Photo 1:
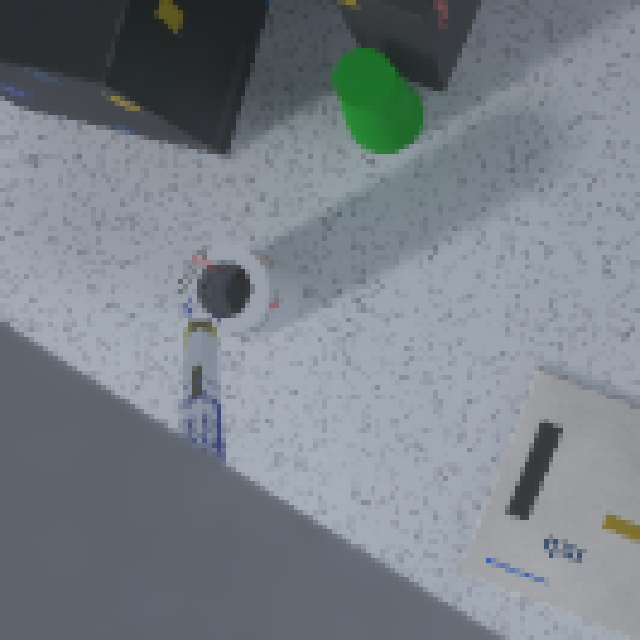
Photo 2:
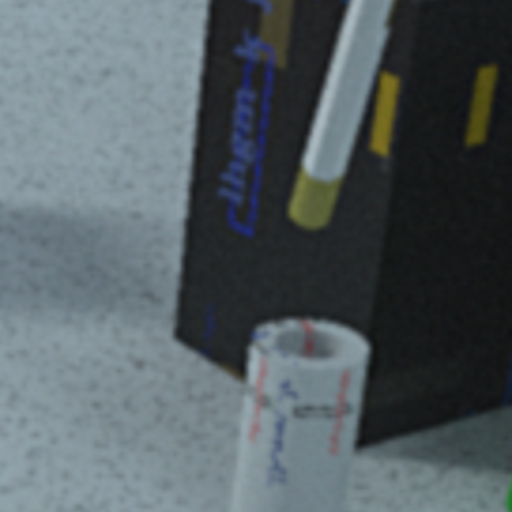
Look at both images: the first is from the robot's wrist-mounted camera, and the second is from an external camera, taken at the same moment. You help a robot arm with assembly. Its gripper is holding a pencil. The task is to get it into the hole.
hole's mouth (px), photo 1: [223, 289]
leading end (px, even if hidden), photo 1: [200, 334]
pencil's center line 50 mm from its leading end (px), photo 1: [201, 394]
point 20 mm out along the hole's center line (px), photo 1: [200, 286]
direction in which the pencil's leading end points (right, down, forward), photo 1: [0.00, -0.24, 0.97]
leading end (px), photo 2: [308, 218]
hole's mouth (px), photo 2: [310, 343]
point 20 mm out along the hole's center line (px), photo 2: [323, 244]
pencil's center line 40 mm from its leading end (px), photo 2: [364, 33]
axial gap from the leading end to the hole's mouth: 2.86 cm
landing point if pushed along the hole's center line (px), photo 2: [288, 364]
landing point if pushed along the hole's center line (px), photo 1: [233, 334]
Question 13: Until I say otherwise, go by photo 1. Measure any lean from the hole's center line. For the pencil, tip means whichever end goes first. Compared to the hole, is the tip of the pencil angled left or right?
Left.
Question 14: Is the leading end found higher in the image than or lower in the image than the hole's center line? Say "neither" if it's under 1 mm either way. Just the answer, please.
lower
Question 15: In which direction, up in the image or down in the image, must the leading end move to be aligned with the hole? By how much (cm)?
up, 1.04 cm
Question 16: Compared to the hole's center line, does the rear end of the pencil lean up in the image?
no
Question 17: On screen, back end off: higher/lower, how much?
Lower, 11.1°
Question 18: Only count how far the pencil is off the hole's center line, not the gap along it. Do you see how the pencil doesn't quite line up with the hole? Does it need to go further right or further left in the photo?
It needs to go further left.
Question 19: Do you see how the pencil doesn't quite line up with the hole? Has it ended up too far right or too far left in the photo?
It's ended up too far right.
